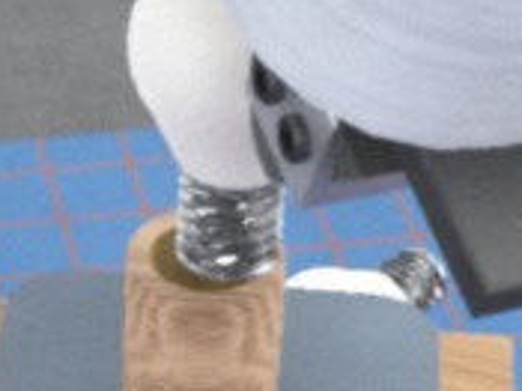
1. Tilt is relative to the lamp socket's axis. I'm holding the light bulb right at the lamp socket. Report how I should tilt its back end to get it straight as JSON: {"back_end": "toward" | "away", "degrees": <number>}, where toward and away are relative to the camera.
{"back_end": "toward", "degrees": 8}
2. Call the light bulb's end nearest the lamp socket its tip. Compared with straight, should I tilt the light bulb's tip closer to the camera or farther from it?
Farther from the camera.
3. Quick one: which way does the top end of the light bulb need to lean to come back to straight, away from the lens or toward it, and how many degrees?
Toward the lens, 8°
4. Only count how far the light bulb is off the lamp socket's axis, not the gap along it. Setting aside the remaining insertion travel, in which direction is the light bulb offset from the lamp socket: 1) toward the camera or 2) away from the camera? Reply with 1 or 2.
1
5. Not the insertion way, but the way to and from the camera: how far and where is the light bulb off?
5.8 mm too close to the camera
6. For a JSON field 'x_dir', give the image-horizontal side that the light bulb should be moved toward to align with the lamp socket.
left
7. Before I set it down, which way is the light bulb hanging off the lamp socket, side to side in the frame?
Right
